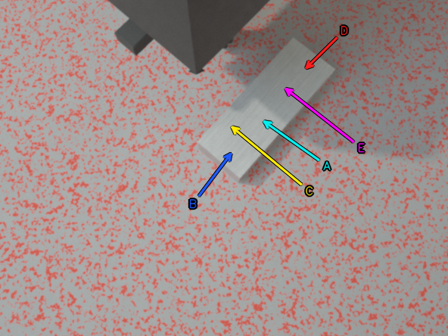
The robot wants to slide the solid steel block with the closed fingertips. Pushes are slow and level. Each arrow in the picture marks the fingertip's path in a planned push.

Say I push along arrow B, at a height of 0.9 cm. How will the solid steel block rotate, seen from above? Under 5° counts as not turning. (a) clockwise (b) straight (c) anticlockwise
b
